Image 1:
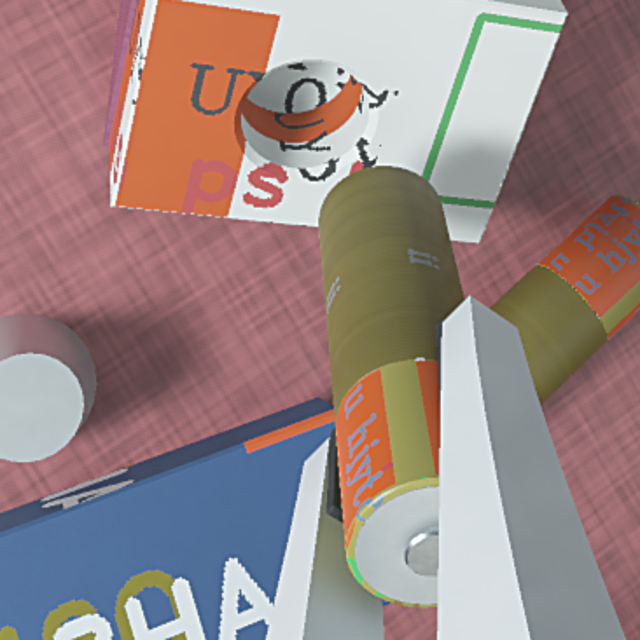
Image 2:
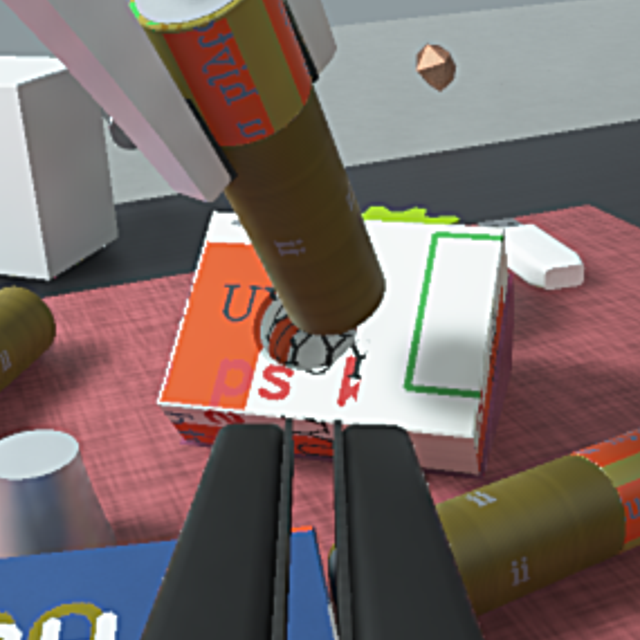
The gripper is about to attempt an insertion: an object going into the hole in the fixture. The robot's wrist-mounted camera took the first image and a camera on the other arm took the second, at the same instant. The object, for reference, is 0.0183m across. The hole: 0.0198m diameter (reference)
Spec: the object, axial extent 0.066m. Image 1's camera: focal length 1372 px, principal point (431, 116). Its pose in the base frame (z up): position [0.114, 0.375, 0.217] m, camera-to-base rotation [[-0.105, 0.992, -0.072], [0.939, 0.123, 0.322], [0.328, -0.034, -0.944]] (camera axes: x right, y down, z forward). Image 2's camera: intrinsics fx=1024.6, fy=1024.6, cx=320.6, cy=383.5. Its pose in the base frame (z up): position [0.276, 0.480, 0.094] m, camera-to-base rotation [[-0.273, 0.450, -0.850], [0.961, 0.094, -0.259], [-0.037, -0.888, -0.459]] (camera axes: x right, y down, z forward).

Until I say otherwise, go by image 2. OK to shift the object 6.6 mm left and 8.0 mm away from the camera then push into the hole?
Not yet. Swing the object's back end 3° right and 8° toward the camera, pivoting on its tip. Then make that move, and slide it straight in.
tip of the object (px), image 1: (381, 218)
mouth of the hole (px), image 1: (306, 120)
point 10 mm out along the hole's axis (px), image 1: (315, 158)
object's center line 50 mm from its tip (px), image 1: (418, 449)
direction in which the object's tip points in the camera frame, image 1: [-0.12, -0.46, 0.88]
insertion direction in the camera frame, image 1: [-0.20, -0.56, 0.80]
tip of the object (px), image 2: (336, 294)
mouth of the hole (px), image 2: (308, 322)
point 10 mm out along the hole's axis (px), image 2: (297, 295)
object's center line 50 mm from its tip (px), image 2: (237, 72)
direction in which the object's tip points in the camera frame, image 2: [0.28, 0.54, 0.79]
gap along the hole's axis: 17.8 mm
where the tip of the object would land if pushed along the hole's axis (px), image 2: (352, 343)
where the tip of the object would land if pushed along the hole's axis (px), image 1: (361, 148)
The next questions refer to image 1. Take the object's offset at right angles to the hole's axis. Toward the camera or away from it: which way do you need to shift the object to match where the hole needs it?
Toward
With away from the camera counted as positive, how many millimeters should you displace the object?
-7.6 mm
